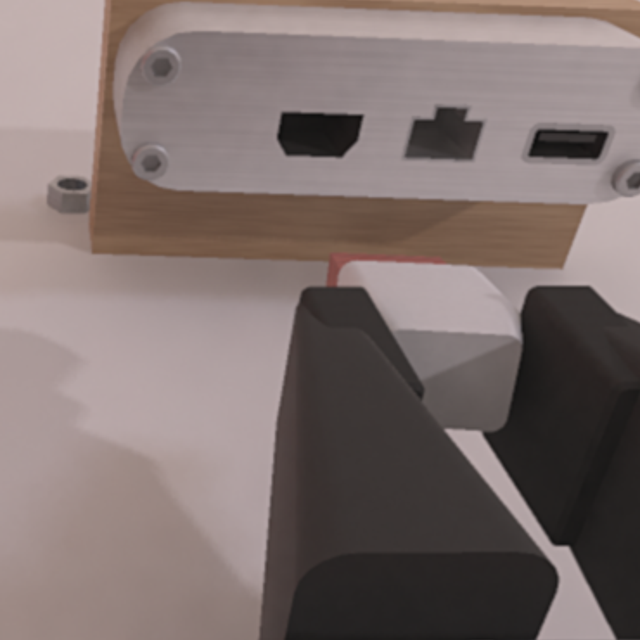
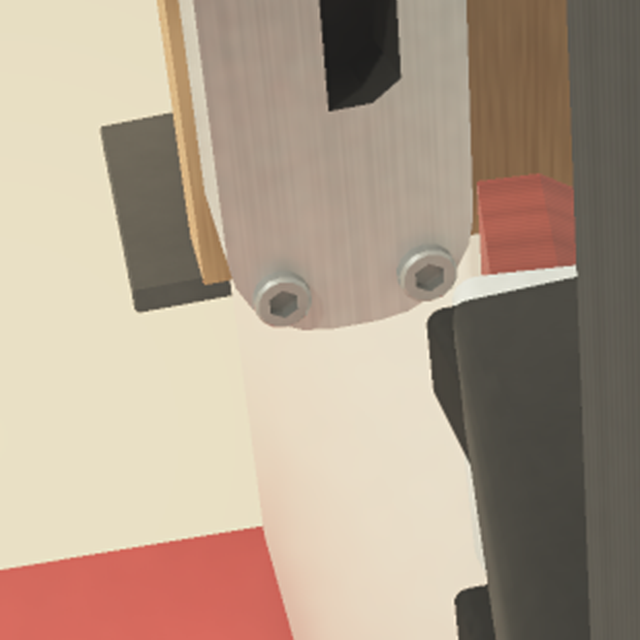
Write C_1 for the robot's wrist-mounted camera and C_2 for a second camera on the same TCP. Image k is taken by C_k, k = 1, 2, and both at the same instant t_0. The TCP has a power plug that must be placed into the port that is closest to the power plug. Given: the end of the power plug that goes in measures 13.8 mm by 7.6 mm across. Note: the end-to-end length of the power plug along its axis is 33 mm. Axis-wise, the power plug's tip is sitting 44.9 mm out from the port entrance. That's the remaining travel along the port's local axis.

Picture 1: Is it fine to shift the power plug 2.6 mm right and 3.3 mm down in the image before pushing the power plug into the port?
No. That move goes the wrong way. Tilt the power plug's back end 8 degrees right and 11 degrees down in the image, pivoting on its leading end. Turn it 2 degrees clockwise, as seen from its back end. Move the power plug 2.6 mm right and 3.3 mm up in the image. Then slide it straight in.

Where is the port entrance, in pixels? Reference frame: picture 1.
(318, 135)

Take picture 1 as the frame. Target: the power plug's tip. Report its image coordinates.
(380, 281)

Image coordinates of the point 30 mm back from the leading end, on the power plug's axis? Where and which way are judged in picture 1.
(439, 370)

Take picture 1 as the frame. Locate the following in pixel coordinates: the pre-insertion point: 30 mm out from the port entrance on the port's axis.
(371, 210)

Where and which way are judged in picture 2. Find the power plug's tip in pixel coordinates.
(530, 246)

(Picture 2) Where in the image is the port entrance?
(360, 41)

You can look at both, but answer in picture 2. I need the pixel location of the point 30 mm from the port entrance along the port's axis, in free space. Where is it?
(436, 152)

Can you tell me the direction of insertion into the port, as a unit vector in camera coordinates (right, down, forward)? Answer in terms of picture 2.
[0.00, -0.55, 0.84]

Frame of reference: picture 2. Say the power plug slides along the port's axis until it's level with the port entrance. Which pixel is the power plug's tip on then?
(395, 57)

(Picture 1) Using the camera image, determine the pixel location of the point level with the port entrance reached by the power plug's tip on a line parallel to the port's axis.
(299, 153)

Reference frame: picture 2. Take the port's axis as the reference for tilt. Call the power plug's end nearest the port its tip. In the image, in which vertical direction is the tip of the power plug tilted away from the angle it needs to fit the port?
Up
